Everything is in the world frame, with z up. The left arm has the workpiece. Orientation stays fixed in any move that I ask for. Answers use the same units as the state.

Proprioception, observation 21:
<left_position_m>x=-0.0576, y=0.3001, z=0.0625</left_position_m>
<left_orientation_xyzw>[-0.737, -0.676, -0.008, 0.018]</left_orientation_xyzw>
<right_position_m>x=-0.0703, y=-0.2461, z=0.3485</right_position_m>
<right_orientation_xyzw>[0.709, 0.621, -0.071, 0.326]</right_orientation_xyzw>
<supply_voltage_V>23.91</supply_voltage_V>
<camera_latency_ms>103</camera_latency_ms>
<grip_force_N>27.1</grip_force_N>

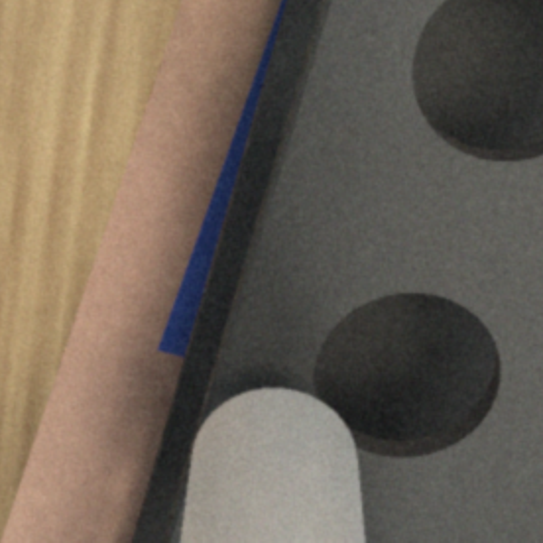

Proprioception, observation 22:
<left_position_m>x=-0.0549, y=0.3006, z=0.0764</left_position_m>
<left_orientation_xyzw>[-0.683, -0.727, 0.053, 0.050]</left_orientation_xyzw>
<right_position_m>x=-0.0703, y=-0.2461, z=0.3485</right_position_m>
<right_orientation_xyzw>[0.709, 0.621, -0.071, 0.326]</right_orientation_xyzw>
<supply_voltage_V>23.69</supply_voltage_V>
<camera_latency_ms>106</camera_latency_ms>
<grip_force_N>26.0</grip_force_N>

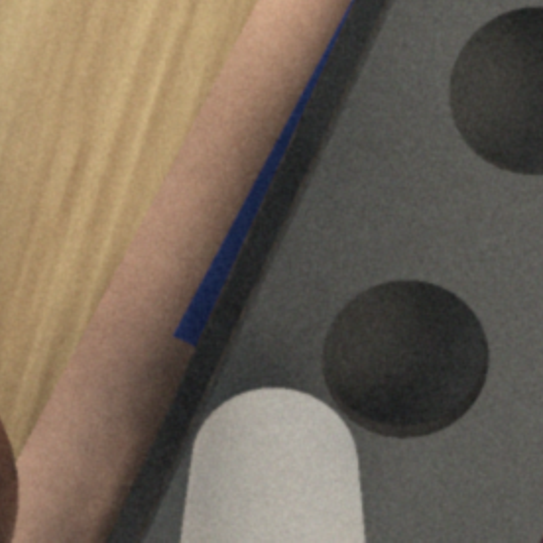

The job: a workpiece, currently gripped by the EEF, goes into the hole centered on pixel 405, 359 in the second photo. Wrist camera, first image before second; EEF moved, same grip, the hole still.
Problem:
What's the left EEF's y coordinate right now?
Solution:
0.3006 m

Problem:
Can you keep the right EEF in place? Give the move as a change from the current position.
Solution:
x=0.0000, y=0.0000, z=0.0000
